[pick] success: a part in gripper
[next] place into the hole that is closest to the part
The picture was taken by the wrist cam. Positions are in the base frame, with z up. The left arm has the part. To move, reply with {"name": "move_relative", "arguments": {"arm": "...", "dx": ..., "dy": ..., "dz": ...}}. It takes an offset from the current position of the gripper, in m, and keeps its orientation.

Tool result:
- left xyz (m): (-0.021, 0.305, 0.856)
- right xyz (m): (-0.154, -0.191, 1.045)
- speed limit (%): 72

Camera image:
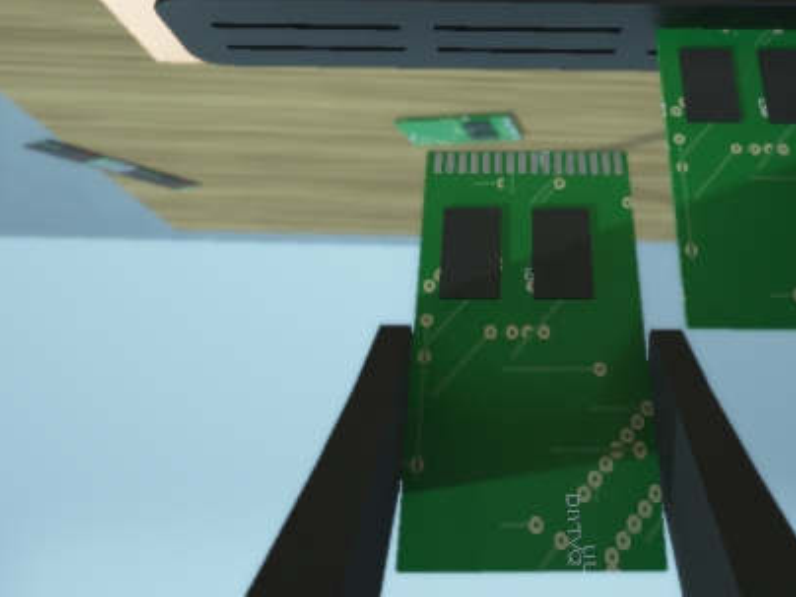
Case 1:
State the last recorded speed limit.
72%
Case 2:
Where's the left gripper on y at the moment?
0.305
